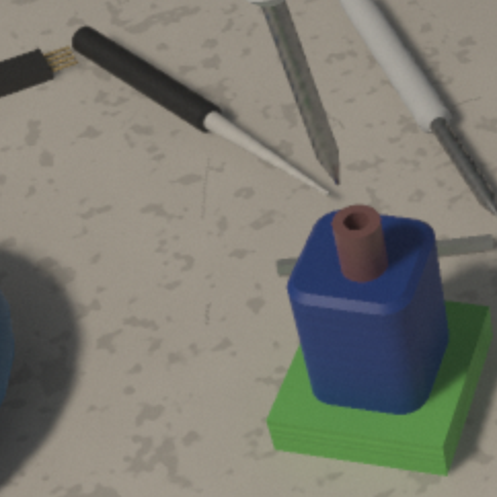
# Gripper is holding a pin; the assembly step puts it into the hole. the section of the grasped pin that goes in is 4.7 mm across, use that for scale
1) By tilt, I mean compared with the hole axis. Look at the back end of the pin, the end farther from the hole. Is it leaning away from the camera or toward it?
Away
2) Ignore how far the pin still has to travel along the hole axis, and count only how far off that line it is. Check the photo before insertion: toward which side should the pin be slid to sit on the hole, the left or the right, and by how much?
The right, 2 mm
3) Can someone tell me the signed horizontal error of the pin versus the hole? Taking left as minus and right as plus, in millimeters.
-2 mm
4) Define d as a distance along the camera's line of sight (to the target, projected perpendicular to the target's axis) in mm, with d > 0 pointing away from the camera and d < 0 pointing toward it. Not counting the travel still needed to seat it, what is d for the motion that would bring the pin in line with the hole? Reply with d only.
-8
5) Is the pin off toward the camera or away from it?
away
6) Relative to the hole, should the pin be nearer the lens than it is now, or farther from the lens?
Nearer
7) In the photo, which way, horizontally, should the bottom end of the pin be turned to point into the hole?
Left
